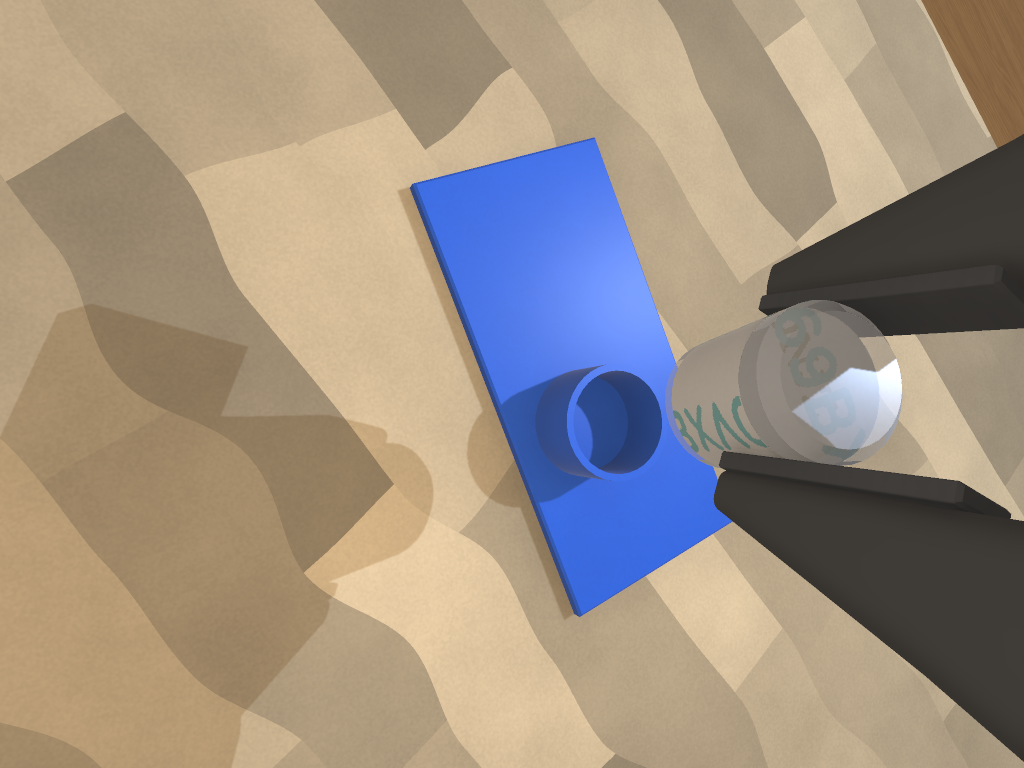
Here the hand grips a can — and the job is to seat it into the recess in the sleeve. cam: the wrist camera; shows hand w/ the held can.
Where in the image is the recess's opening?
(619, 422)
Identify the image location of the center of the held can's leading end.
(718, 405)
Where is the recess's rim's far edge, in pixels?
(661, 420)
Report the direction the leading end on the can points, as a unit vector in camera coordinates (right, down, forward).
[-0.22, 0.16, 0.96]
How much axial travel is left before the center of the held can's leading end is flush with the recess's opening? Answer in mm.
34.2 mm
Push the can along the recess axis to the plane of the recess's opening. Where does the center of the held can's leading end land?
(613, 410)
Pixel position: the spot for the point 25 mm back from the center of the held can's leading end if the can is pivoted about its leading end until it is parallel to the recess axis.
(844, 399)
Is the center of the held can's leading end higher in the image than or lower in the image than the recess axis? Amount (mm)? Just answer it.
Higher, 2.7 mm
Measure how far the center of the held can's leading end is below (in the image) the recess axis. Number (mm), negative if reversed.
-2.7
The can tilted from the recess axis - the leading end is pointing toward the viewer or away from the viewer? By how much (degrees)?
Away, 10°
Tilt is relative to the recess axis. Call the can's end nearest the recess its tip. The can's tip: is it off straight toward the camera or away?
Away, by 10°.
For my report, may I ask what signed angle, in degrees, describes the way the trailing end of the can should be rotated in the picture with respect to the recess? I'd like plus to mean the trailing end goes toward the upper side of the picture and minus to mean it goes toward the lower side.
-5°
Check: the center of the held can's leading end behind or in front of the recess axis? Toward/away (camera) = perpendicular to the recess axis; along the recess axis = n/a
In front
